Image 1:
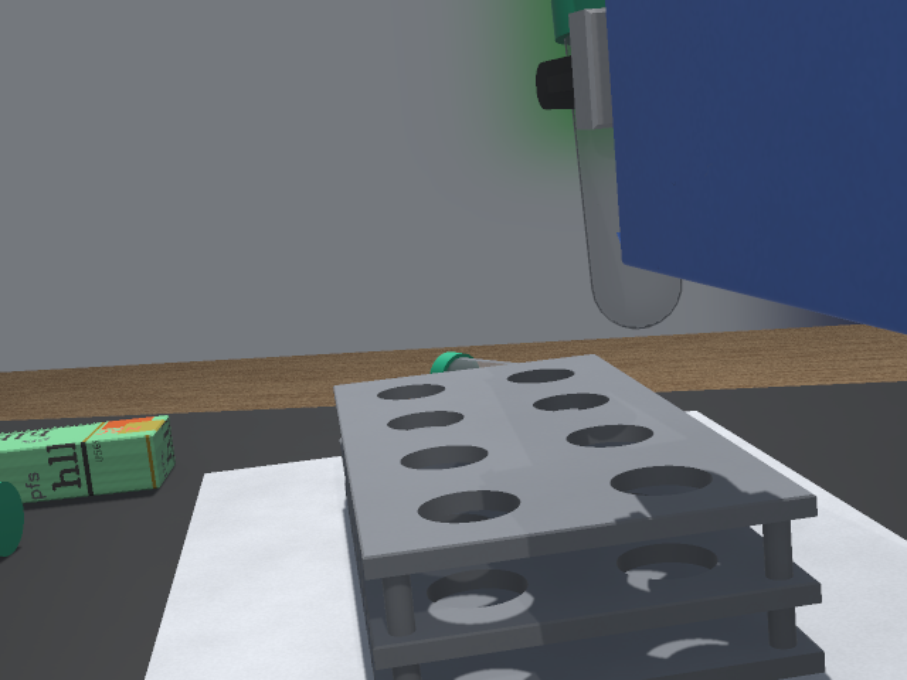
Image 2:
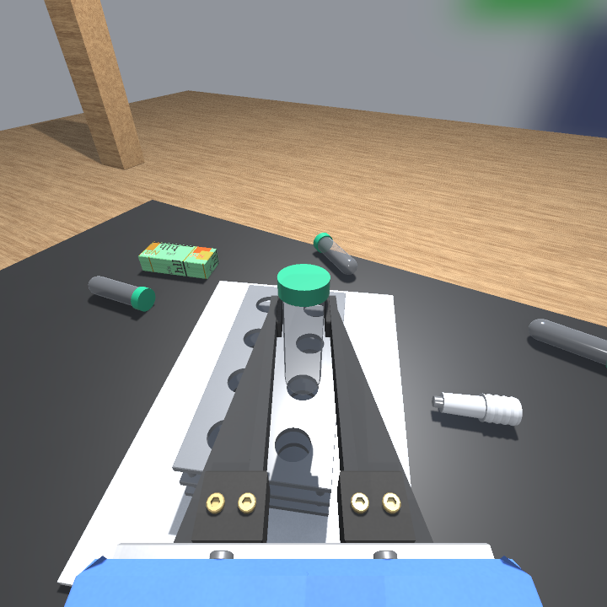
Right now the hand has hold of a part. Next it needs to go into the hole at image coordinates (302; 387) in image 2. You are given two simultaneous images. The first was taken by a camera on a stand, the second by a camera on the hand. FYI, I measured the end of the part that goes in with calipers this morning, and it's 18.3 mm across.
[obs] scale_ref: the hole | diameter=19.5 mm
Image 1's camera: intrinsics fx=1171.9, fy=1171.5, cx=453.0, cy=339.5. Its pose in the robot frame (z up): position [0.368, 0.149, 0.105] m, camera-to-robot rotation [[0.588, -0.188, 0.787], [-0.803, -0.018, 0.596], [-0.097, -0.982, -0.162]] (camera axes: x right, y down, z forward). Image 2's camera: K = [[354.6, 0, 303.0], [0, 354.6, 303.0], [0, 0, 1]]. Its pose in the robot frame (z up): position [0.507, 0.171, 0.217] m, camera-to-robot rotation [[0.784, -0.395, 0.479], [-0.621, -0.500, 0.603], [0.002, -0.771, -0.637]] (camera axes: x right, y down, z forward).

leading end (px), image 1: (641, 328)
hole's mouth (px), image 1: (609, 435)
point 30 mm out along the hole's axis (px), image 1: (599, 302)
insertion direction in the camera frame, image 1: [0.10, 0.98, 0.16]
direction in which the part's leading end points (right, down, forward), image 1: [0.12, 0.99, 0.07]
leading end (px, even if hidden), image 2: (302, 388)
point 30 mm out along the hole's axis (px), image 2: (302, 353)
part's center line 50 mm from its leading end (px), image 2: (303, 309)
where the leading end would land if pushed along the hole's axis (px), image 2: (302, 418)
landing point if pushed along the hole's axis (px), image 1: (650, 457)
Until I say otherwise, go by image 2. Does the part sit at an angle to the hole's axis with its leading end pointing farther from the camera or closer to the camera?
closer
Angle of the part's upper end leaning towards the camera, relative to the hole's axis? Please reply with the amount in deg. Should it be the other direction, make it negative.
-5
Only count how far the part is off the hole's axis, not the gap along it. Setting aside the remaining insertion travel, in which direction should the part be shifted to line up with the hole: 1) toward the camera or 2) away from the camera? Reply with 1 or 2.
2
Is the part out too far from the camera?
No
